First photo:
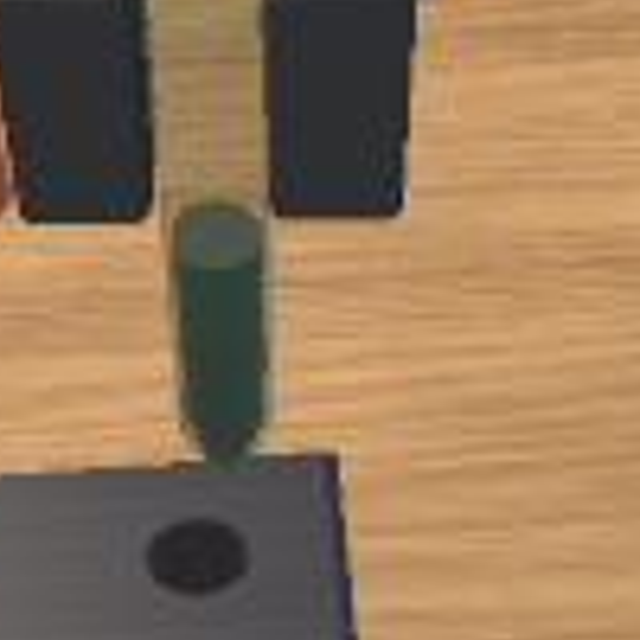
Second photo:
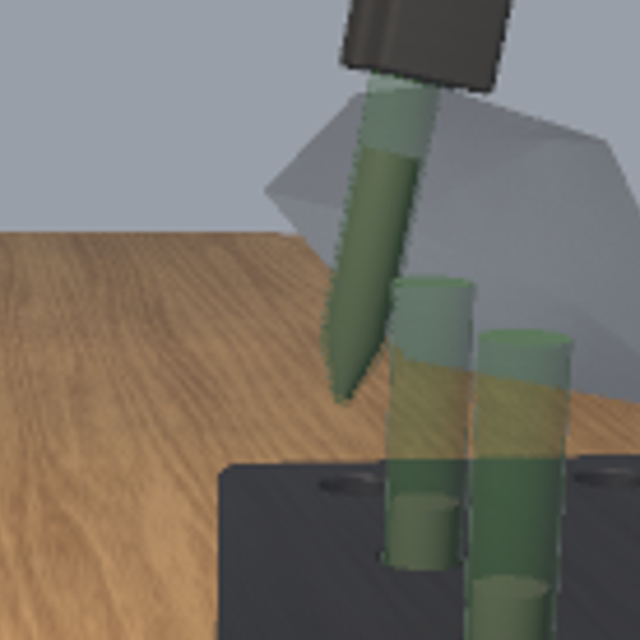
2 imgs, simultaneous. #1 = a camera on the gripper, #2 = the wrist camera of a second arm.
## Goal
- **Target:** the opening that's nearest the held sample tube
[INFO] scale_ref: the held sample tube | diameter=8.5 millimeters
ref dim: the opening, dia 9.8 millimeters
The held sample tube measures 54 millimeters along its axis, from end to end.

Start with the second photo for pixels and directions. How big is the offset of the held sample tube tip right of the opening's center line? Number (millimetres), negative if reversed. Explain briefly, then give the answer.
Leading end at (341,403), opening at (357,485)
Gap along the axis ≈ 9.4 mm
Pushed straight in, it lands at (339,478)
Its miss has a component of 18.3 px left
Scale that way ≈ 8.16 px/mm
Offset = 18.3 / 8.16 = 2.2 mm
Answer: -2.2
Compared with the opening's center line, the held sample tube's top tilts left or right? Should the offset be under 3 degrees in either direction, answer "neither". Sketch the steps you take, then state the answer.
Leading end at (341,403)
30 mm back along its center line: (391,155)
If it were straight, that would be at (347,151)
The difference has a component of 43.9 px right
At about 8.48 px/mm, that's 43.9 / 8.48 = 5.2 mm
Its top leans asin(5.2 / 30) = 10° that way, so its leading end points left
Answer: right
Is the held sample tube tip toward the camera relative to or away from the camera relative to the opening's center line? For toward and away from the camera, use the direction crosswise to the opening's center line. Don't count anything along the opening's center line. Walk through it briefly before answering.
The second photo: leading end at (341,403), opening at (357,485)
The first photo: leading end at (228,469), opening at (199,555)
Let g be the gap along the axis, d the offset away from the second photo's camera, and s the offset to the right in the second photo
s ≈ -2.2 mm
In the second photo it looks 9.9 mm out along the axis: 0.97 g + 0.24 d = 9.9
In the first photo it looks 3.6 mm across the axis (right is positive): 0.96 d - 0.27 s = 3.6
Solving: g = 9.4 mm, d = 3.1 mm
Answer: away
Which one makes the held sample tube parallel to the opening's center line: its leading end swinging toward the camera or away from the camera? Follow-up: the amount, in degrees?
4 degrees away
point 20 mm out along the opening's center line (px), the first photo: (180,393)
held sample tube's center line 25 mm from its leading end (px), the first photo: (218,281)
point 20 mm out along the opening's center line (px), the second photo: (361,321)
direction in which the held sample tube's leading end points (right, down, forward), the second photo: [-0.20, 0.95, 0.25]
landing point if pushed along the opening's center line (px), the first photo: (235,541)
